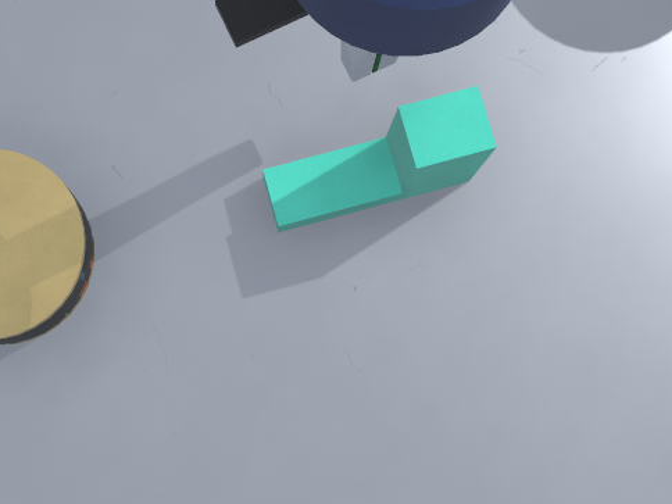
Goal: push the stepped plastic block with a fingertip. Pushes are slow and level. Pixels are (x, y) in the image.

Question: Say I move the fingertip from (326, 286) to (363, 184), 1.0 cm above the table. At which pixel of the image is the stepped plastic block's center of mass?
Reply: (403, 158)

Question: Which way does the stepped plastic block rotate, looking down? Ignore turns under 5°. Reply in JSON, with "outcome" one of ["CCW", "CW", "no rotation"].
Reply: {"outcome": "CW"}
